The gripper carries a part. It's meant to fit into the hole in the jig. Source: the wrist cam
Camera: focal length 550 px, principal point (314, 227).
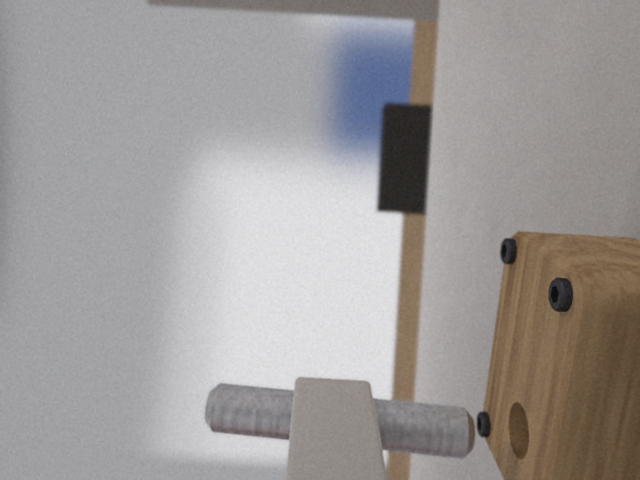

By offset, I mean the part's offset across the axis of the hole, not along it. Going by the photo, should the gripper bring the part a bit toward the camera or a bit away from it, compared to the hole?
A bit away from the camera, 2.7 mm.
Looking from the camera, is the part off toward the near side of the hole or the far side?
Near side
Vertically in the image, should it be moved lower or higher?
Higher
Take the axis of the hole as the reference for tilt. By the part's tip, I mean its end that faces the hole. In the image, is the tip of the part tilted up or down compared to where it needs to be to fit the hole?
down
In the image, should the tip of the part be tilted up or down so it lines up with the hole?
up
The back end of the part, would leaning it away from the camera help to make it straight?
No
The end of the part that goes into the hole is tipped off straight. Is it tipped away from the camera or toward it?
toward
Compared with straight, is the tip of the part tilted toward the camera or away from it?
The tip is tilted 3° toward the camera.
